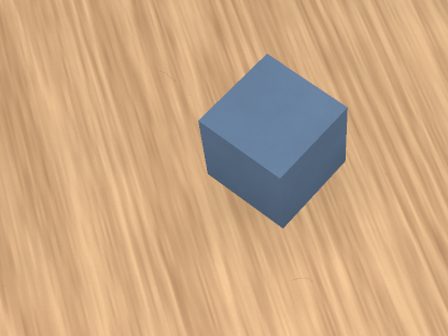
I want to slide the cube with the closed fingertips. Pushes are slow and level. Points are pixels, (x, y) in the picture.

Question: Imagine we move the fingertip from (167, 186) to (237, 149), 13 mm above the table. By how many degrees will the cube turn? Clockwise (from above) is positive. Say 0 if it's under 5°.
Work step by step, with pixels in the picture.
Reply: In the picture, it goes mostly right.
The center of mass is at (275, 141). Projected to the push's height, it's at (276, 155).
The push's line passes above the center of mass.
Pushing right, above the center of mass, turns it clockwise.
Answer: 20
